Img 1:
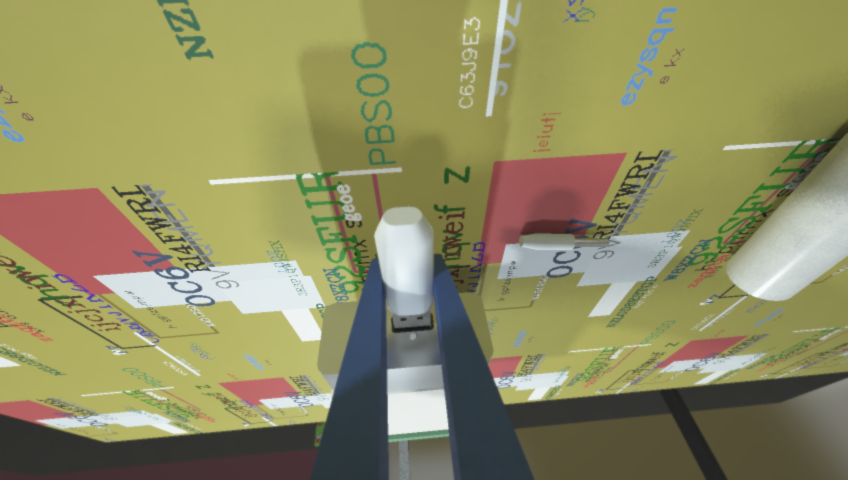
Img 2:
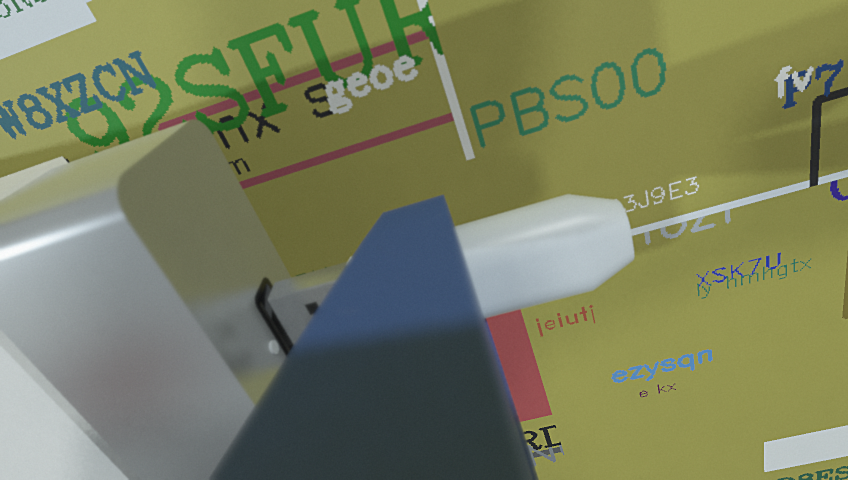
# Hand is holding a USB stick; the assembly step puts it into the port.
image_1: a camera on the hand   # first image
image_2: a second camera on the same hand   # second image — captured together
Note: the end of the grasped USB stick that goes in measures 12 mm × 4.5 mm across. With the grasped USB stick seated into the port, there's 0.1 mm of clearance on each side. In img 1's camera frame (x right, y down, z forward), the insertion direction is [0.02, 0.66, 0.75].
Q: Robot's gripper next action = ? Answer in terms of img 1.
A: It's lined up and straight, so guide it straight in.
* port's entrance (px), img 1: [412, 322]
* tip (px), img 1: [412, 320]
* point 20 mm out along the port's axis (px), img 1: [409, 290]
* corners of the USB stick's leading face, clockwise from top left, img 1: [394, 316], [429, 313], [430, 325], [394, 328]
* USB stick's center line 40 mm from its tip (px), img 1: [405, 243]
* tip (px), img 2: [288, 322]
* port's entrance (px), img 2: [281, 324]
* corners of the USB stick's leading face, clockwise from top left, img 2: [273, 281], [307, 341], [302, 361], [265, 300]
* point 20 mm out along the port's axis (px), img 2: [408, 289]
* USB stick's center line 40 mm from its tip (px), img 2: [554, 249]
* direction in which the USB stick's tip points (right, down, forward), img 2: [-0.95, 0.27, 0.16]
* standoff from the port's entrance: 1.1 mm
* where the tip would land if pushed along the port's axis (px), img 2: [281, 324]
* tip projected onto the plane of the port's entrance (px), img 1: [412, 322]
